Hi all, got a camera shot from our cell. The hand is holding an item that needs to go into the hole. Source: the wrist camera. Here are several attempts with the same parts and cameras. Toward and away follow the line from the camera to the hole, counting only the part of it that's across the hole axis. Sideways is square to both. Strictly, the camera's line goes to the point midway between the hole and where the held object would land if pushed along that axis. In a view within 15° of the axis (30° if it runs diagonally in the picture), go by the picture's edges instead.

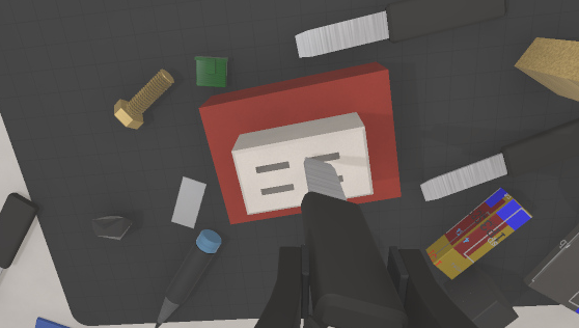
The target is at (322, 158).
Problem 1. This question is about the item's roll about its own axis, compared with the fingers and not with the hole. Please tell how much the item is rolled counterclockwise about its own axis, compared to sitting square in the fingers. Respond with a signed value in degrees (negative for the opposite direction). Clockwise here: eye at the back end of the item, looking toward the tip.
-17
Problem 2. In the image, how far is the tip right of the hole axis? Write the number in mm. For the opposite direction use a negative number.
-2.4
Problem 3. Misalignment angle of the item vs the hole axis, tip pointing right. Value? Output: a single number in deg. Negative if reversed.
-3
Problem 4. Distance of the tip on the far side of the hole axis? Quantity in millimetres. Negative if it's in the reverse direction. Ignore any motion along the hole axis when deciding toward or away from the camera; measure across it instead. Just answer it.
-0.9
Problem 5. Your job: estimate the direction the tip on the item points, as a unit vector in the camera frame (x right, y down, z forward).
[0.02, -0.38, 0.92]
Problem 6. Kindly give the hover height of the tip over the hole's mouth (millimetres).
5.6

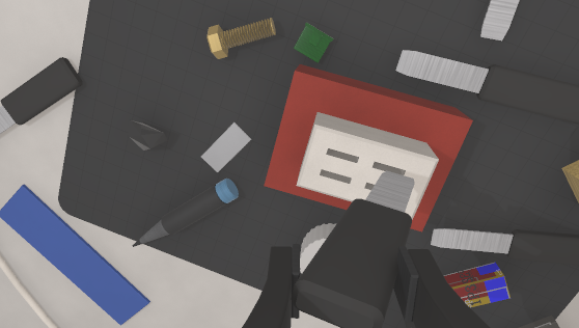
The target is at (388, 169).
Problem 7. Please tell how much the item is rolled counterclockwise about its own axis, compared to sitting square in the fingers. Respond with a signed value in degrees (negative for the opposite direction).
-11
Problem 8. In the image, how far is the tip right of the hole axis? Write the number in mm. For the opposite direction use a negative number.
4.0
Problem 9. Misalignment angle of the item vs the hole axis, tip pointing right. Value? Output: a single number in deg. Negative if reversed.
12
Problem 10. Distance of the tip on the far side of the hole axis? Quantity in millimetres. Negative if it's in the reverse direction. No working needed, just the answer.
-3.9
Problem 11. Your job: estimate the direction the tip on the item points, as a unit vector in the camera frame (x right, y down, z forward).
[0.40, -0.31, 0.86]
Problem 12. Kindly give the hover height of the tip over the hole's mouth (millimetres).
24.9

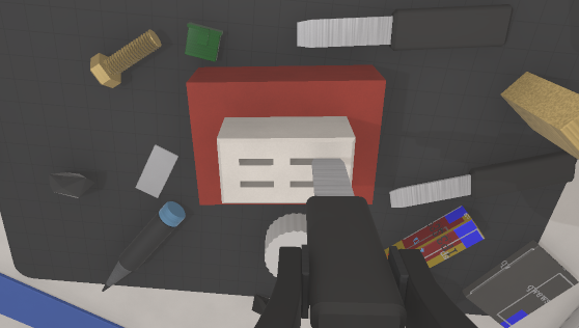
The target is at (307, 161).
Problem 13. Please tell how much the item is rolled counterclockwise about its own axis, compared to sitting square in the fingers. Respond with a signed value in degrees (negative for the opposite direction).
0
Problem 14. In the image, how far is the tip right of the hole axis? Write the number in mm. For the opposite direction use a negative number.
10.1
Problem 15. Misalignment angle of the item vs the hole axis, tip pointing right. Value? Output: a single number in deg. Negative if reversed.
1
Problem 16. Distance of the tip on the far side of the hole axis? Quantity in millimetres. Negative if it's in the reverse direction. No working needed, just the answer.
-0.3
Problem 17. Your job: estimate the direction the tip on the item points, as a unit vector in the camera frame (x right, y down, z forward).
[0.06, -0.39, 0.92]
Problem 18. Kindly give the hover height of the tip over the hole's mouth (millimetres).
1.7

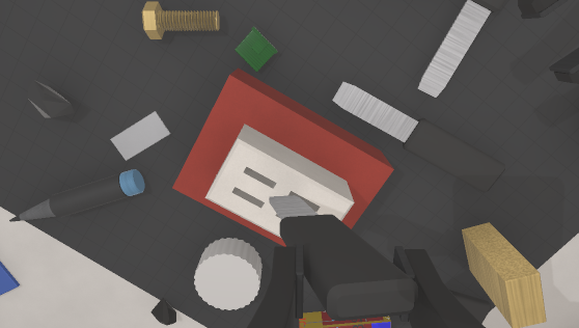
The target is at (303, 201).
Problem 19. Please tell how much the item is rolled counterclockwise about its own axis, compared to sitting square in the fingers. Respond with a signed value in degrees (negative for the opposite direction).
1
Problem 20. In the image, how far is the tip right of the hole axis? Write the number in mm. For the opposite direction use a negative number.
-11.8
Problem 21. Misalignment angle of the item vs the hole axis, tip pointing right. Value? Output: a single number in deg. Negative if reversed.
-12
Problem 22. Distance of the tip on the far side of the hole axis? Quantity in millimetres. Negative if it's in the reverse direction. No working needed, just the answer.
-4.1
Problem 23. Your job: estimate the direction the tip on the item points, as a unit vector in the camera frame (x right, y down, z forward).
[-0.15, -0.20, 0.97]
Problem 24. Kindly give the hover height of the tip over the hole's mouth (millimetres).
2.9

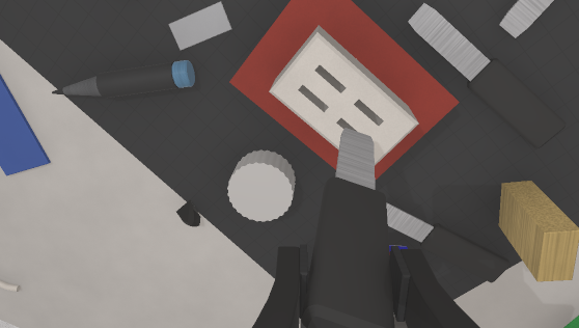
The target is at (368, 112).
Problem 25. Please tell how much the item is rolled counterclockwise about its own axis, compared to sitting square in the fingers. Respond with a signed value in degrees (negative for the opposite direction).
-17
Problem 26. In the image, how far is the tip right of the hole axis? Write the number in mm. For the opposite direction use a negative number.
-7.7
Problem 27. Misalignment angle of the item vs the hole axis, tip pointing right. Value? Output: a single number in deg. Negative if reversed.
5
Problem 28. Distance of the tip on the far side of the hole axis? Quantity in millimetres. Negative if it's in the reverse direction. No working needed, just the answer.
3.0
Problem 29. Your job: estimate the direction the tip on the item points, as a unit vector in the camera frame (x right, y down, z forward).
[0.20, -0.52, 0.83]
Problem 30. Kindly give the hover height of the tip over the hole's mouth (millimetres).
17.2

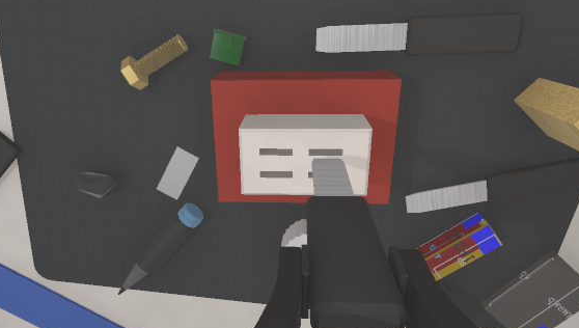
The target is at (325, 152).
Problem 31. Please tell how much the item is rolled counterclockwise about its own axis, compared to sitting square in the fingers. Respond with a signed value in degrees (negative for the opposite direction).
0
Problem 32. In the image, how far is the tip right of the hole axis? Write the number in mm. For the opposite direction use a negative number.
0.0
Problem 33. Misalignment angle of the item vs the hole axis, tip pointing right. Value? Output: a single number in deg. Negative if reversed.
0
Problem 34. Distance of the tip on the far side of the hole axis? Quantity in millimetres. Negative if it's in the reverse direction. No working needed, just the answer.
0.0
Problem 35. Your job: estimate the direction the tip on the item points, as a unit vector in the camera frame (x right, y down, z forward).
[0.06, -0.39, 0.92]
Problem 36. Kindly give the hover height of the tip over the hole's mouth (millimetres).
11.3

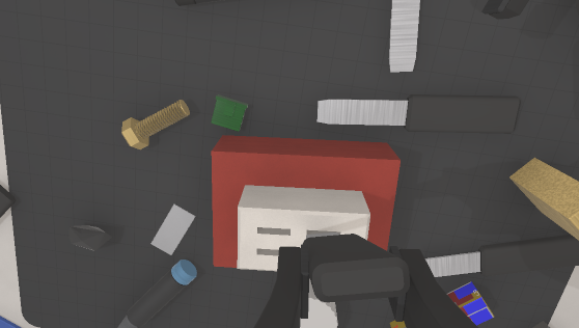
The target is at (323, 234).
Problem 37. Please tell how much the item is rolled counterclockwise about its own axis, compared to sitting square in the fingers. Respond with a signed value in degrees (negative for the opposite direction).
6
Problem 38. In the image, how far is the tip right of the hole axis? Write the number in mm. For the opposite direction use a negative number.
-1.7
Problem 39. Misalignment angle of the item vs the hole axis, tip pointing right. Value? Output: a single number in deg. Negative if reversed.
-4
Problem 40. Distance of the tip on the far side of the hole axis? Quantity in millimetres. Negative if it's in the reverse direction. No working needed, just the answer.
-1.3
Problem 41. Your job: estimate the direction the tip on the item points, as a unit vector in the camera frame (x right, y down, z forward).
[0.04, 0.01, 1.00]
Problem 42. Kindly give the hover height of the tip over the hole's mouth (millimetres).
2.3

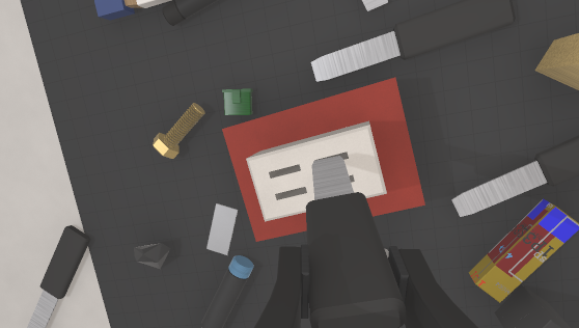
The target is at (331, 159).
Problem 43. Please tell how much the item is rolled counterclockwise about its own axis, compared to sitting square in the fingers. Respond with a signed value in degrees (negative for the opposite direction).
12
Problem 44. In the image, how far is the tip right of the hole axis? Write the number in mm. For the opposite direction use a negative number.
-1.4
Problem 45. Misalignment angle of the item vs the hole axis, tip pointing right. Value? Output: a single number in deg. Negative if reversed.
-8
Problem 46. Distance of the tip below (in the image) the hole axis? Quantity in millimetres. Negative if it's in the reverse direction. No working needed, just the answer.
-2.1
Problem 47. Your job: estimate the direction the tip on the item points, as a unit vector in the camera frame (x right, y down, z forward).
[0.06, -0.39, 0.92]
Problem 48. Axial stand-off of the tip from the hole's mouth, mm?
Hard to tell from nearly end-on: about 2 to 26 mm. A look from the side would settle it.
